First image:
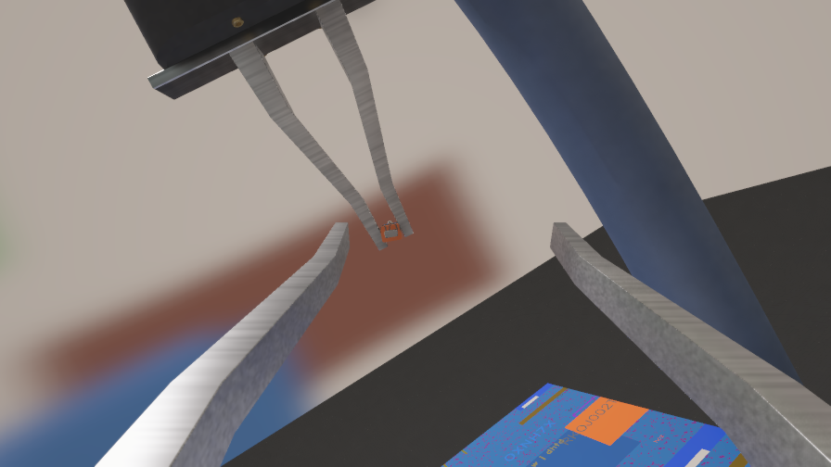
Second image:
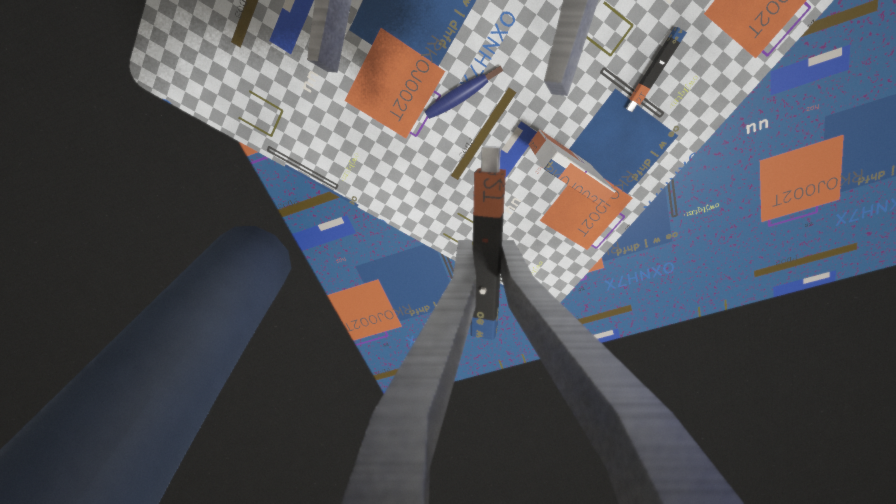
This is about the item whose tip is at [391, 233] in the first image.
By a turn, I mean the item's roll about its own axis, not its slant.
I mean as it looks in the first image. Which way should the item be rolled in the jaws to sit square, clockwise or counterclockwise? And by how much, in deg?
counterclockwise, 18°
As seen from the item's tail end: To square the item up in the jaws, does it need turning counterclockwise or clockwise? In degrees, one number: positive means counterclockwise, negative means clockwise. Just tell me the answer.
-18
